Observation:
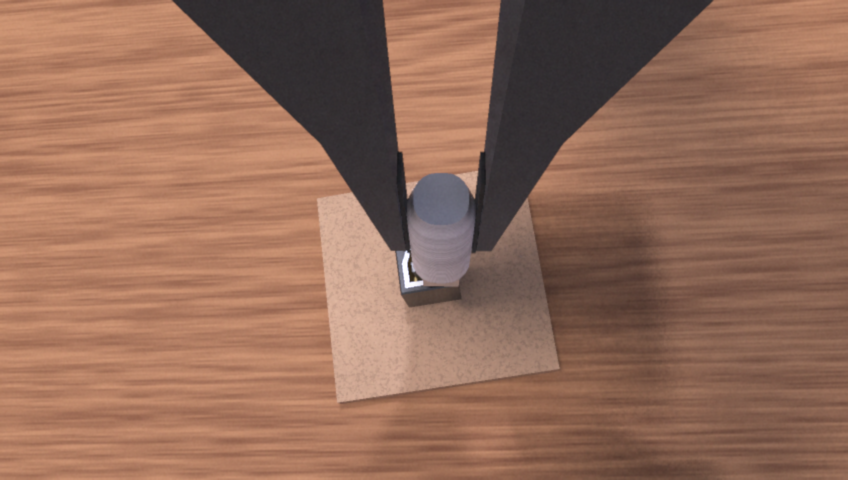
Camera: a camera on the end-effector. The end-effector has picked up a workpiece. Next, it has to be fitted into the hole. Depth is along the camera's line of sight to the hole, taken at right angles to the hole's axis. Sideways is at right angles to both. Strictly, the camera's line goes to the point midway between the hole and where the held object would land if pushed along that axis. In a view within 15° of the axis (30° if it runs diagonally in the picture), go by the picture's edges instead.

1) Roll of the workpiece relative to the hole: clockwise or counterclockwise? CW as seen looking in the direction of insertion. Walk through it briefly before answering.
Across its tip, its midline runs from (423, 270) to (458, 271)
Matched to the hole, that would run from (423, 273) to (458, 268)
So it's rolled about 8° clockwise
Answer: clockwise
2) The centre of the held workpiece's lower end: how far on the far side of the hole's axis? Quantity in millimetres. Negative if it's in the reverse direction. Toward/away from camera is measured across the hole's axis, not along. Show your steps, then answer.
Tip at (440, 270), hole at (425, 264)
Gap along the axis ≈ 2.8 mm
Pushed straight in, it lands at (442, 274)
Its miss has a component of 15.8 px towards the camera
Scale that way ≈ 4.14 px/mm
Offset = 15.8 / 4.14 = 3.8 mm
Answer: -3.8
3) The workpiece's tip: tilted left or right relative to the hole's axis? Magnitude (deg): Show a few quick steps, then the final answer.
Tip at (440, 270)
30 mm back along its center line: (441, 228)
If it were straight, that would be at (425, 231)
The difference has a component of 15.4 px right
At about 5.22 px/mm, that's 15.4 / 5.22 = 3.0 mm
Its tail end leans asin(3.0 / 30) = 6° that way, so its tip points left
Answer: left, 6 deg
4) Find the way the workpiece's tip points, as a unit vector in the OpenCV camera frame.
[0.02, 0.31, 0.95]
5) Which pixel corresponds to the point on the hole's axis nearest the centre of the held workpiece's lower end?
(423, 260)
